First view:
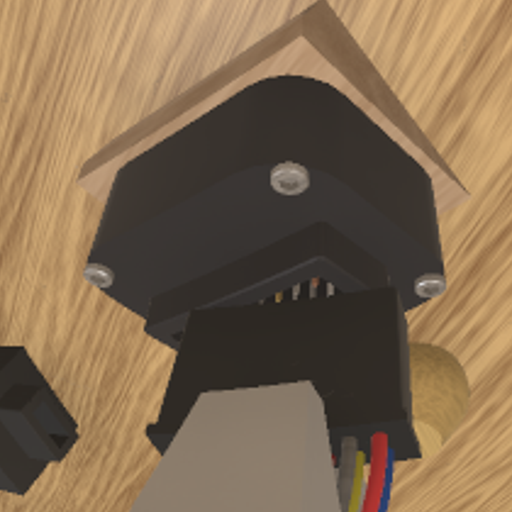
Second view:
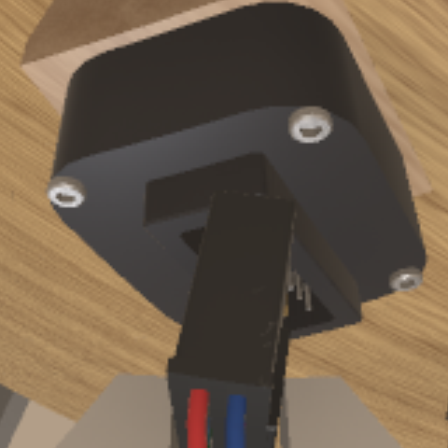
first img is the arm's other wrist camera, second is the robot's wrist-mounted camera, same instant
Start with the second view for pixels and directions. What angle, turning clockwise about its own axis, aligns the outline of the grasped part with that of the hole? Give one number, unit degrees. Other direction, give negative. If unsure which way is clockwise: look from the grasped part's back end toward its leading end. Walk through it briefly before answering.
Across its leading end, its midline runs from [214, 260] to [288, 270]
Matched to the hole, that would run from [218, 269] to [286, 262]
So it's rolled about 25° clockwise
Final answer: -25

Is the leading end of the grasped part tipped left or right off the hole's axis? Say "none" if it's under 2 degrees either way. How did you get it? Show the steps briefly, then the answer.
Leading end at [251, 266]
20 mm back along its center line: [229, 384]
If it were straight, that would be at [259, 387]
The difference has a component of 29.4 px left
At about 7.7 px/mm, that's 29.4 / 7.7 = 3.8 mm
Its back end leans asin(3.8 / 20) = 11° that way, so its leading end points right
Final answer: right

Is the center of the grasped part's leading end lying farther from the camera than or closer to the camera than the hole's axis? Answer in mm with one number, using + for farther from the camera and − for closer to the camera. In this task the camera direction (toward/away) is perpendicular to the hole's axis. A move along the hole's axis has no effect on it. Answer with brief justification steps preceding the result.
The second view: leading end at [251, 266], hole at [264, 282]
The first view: leading end at [297, 320], hole at [259, 323]
Let g be the gap along the axis, d the offset away from the second view's camera, and s the offset to the right in the second view
s ≈ -1.7 mm
In the second view it looks -2.6 mm out along the axis: 0.86 g + 0.5 d = -2.6
In the first view it looks 6.4 mm across the axis (right is positive): -0.91 d + 0.42 s = 6.4
Solving: g = 1.5 mm, d = -7.8 mm
Final answer: -7.8

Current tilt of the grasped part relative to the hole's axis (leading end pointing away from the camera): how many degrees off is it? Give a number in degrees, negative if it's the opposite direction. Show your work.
If it were straight, the grasped part would be seen about 59° from end-on
It's seen about 58° from end-on
Its back end leans 59 - 58 = 1° closer to the camera, so its leading end points farther from the camera
Final answer: 1

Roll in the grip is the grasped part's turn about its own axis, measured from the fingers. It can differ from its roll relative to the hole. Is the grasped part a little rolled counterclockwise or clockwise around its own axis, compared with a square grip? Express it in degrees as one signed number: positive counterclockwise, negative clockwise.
0
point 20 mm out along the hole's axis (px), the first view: [250, 421]
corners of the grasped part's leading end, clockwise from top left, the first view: [187, 308], [396, 284], [408, 325], [209, 347]
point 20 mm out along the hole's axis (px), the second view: [273, 396]
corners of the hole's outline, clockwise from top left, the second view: [176, 233], [249, 215], [336, 319], [275, 334]
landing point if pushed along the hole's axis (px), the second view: [251, 257]
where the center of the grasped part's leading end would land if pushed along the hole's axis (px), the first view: [297, 313]
